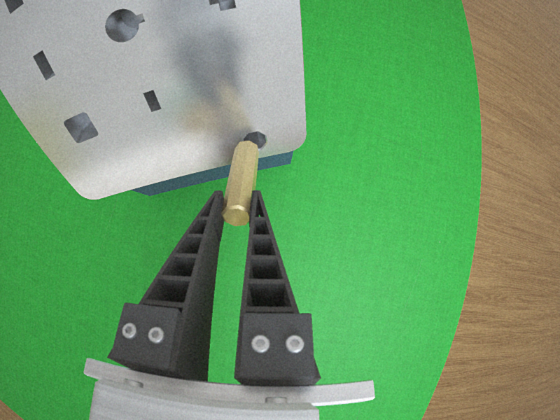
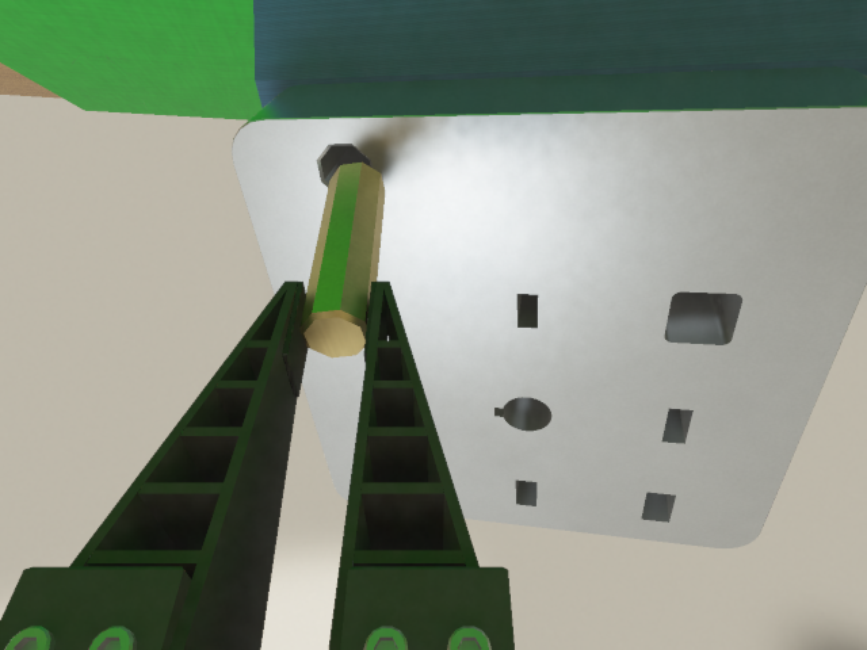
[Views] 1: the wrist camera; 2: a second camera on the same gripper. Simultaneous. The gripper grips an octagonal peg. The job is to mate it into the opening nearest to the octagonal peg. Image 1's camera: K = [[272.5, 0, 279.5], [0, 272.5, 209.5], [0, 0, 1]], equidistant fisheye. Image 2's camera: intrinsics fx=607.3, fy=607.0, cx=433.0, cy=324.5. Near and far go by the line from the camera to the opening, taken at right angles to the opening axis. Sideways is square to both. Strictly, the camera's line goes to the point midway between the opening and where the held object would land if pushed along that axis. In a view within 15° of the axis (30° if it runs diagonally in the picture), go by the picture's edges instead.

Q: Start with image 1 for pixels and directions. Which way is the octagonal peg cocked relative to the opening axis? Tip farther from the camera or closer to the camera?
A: farther
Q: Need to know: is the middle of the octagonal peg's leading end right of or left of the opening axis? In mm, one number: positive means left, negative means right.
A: 5
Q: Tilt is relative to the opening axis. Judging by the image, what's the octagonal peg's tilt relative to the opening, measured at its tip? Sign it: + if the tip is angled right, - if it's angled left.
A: 10°
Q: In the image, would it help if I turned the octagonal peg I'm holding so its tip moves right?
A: No
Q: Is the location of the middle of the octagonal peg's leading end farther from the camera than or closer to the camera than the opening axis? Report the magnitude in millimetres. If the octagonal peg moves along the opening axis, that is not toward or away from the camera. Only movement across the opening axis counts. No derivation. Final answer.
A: 0 mm
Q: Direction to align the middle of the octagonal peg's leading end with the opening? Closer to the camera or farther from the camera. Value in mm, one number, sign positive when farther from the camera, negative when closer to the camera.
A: 0
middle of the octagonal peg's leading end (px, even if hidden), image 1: (247,149)
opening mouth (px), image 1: (254,141)
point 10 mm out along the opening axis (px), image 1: (257,153)
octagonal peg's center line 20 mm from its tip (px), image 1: (243,172)
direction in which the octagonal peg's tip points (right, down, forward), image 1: [0.00, -0.73, 0.69]
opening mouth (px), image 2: (345,171)
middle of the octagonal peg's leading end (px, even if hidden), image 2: (358,184)
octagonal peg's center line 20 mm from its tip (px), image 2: (350,237)
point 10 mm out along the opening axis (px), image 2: (332,189)
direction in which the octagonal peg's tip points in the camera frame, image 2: [0.00, -0.73, 0.69]
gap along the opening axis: 6 mm
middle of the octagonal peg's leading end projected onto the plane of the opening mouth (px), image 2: (365,173)
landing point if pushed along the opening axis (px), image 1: (246,142)
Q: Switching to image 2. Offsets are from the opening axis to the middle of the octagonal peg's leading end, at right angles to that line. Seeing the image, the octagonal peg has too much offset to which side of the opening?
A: The right
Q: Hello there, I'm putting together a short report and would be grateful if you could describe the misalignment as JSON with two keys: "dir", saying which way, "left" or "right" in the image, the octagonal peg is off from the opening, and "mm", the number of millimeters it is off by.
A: {"dir": "right", "mm": 4}
